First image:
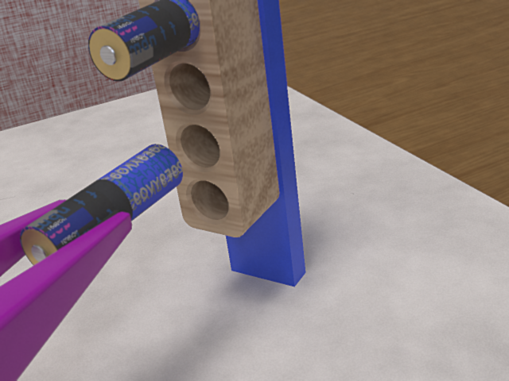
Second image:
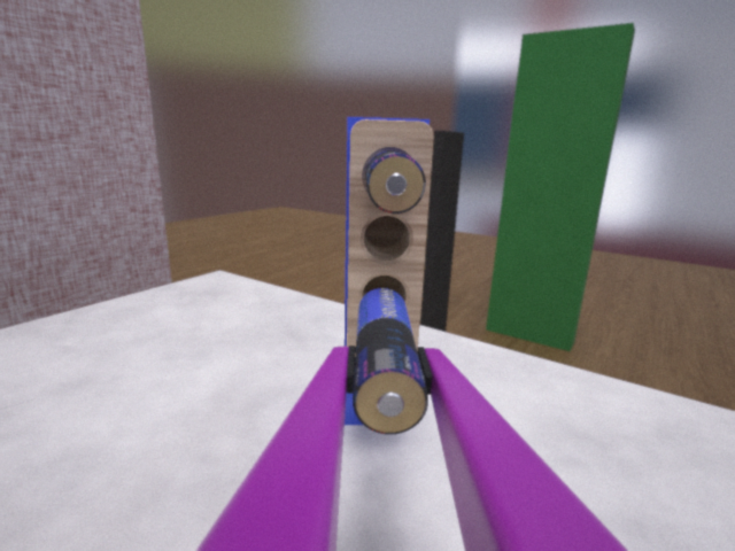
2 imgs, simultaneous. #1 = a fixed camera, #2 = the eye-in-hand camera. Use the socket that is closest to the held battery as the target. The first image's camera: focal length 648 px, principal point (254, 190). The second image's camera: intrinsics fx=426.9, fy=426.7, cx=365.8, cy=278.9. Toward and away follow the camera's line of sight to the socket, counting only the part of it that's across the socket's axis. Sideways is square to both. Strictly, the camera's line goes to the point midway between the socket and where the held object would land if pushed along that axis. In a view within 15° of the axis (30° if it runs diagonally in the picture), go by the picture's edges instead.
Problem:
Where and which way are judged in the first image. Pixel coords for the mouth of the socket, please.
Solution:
(198, 147)

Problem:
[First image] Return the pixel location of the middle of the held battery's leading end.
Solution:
(163, 165)

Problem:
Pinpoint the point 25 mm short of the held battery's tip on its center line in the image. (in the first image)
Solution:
(125, 193)

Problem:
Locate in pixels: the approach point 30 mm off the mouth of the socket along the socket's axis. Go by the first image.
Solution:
(157, 178)

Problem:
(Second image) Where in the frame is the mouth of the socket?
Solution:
(384, 297)

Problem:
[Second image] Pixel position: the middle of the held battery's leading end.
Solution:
(382, 311)

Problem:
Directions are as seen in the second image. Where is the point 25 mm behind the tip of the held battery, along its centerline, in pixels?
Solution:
(384, 335)

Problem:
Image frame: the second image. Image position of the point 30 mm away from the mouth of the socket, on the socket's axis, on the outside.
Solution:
(387, 322)

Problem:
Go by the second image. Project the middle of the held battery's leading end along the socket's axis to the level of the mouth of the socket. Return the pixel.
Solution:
(380, 293)

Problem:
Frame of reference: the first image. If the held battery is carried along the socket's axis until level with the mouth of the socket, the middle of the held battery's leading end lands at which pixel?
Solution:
(193, 143)

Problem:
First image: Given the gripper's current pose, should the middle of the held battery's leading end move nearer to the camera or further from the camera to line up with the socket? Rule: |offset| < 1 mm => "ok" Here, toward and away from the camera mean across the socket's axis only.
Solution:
ok

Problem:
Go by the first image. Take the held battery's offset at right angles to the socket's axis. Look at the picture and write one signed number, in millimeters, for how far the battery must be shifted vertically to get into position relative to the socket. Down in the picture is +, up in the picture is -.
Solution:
+2.8 mm

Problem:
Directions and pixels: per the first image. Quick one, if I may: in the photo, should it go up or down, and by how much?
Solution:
Down, 2.8 mm
